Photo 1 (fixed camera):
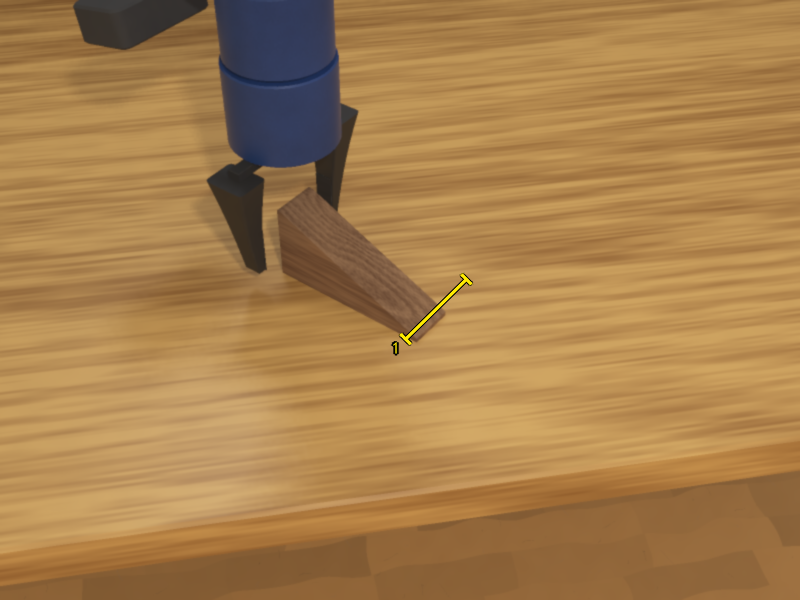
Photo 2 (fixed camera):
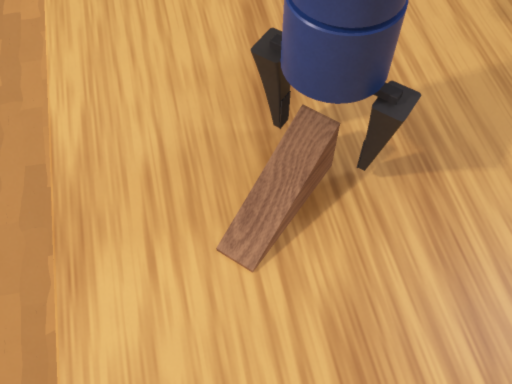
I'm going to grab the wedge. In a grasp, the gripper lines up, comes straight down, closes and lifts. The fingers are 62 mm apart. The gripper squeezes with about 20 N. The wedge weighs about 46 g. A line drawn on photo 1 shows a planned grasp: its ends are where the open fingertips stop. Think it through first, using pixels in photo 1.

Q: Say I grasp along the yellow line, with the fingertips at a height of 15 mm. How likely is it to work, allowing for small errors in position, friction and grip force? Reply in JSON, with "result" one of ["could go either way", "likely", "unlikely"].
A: Open fingertips: [405, 339] and [466, 279]
Way in: clear.
Between the pads: nothing. They close 10 mm short of it.
Answer: {"result": "unlikely"}
